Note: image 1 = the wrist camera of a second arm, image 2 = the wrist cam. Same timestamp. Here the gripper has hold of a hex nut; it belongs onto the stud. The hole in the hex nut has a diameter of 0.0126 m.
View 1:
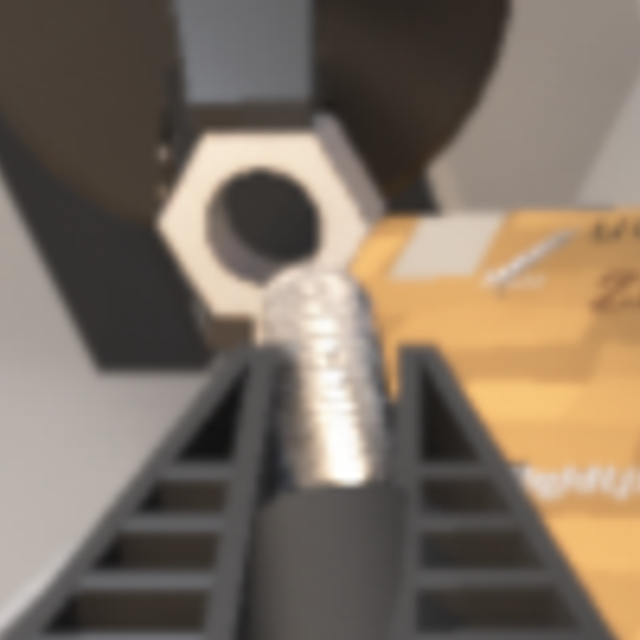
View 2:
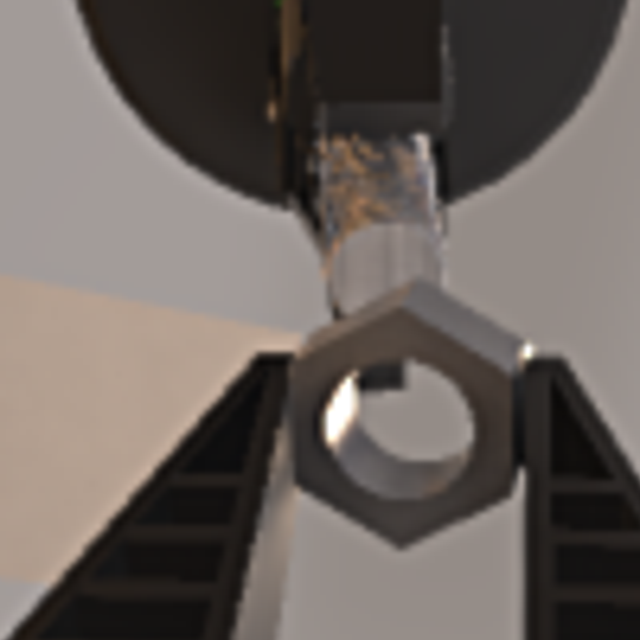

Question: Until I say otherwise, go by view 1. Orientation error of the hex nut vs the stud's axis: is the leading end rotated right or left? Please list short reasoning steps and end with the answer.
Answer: Leading end at (263, 227)
10 mm back along its center line: (282, 206)
If it were straight, that would be at (260, 186)
The difference has a component of 20.0 px right
At about 9.42 px/mm, that's 20.0 / 9.42 = 2.1 mm
Its rear end leans asin(2.1 / 10) = 12° that way, so its leading end points left
Answer: left
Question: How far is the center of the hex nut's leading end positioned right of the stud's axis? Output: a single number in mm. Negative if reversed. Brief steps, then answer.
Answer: Leading end at (263, 227), stud at (316, 316)
Gap along the axis ≈ 15.1 mm
Pushed straight on, it lands at (269, 296)
Its miss has a component of 44.8 px left
Scale that way ≈ 10.39 px/mm
Offset = 44.8 / 10.39 = 4.3 mm
Answer: -4.3
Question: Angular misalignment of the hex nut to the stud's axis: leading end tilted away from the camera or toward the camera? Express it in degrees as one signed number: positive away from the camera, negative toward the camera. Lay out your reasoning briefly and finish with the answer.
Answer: Leading end at (263, 227)
10 mm back along its center line: (282, 206)
If it were straight, that would be at (260, 186)
The difference has a component of 19.7 px away from the camera
At about 8.59 px/mm, that's 19.7 / 8.59 = 2.3 mm
Its rear end leans asin(2.3 / 10) = 13° that way, so its leading end points toward the camera
Answer: -13
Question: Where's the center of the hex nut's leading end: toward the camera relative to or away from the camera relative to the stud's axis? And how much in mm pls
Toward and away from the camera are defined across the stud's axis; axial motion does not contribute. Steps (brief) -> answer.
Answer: View 1: leading end at (263, 227), stud at (316, 316)
View 2: leading end at (420, 395), stud at (385, 275)
Let g be the gap along the axis, d the offset away from view 1's camera, and s the offset to the right in view 1
s ≈ -4.3 mm
In view 1 it looks 9.6 mm out along the axis: 0.48 g - 0.88 d - 0.02 s = 9.6
In view 2 it looks 2.1 mm across the axis (right is positive): -0.99 d + 0.11 s = 2.1
Solving: g = 15.1 mm, d = -2.6 mm
Answer: 2.6 mm toward
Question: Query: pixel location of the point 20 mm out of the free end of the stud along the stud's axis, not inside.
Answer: (305, 225)
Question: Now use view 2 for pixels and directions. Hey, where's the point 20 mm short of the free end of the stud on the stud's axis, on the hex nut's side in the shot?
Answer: (395, 380)
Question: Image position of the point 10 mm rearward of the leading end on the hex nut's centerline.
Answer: (401, 430)
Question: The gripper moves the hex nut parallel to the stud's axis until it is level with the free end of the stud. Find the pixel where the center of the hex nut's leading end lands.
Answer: (411, 316)
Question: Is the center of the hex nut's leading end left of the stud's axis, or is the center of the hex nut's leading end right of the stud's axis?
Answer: right
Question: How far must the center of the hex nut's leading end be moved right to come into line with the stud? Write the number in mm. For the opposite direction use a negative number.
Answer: -2.0
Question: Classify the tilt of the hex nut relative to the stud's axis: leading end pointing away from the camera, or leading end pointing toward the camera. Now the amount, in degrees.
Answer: 14° away
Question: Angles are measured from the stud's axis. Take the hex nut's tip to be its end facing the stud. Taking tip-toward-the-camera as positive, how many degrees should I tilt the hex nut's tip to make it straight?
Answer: 14 degrees
